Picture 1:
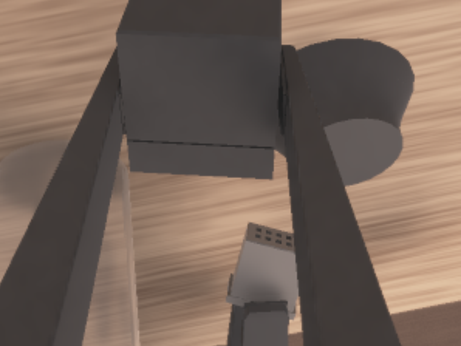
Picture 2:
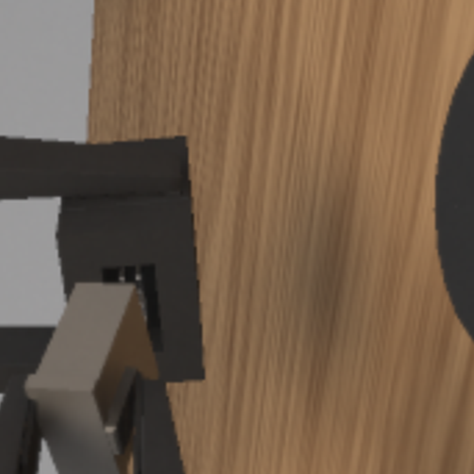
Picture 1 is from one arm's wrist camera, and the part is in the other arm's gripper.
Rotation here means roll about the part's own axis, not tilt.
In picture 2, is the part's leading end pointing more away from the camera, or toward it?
Away

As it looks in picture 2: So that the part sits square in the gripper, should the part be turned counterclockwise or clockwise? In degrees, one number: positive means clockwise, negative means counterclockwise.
14
